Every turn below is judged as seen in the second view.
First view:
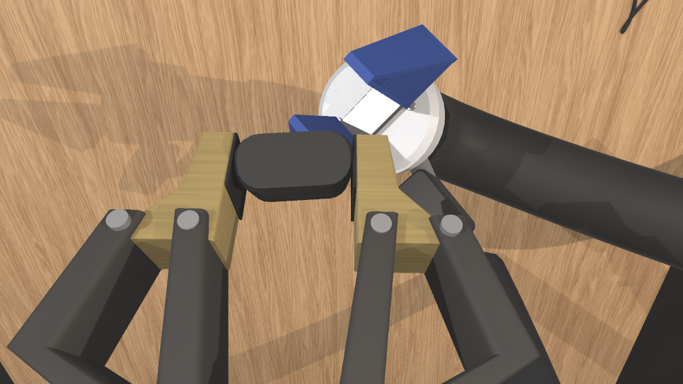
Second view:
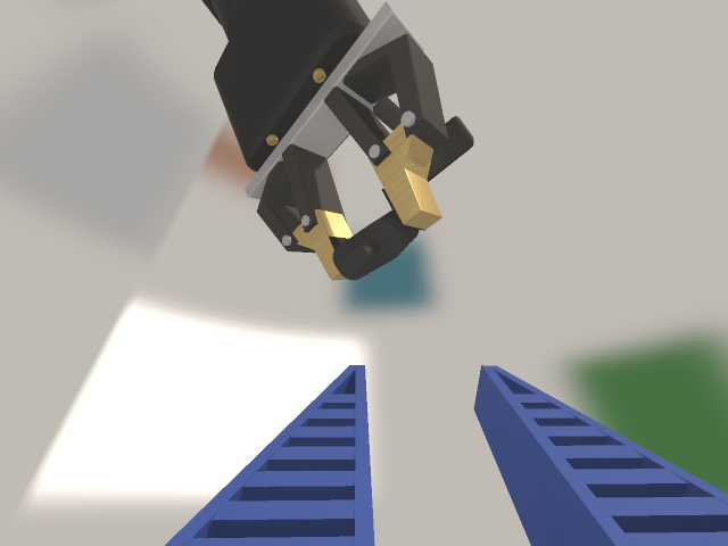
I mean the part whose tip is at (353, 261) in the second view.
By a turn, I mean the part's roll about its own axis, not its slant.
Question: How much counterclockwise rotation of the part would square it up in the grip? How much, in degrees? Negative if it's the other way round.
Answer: 5
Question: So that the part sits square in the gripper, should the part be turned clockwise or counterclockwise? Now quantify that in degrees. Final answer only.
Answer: counterclockwise, 5°
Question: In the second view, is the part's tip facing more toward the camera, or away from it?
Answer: toward
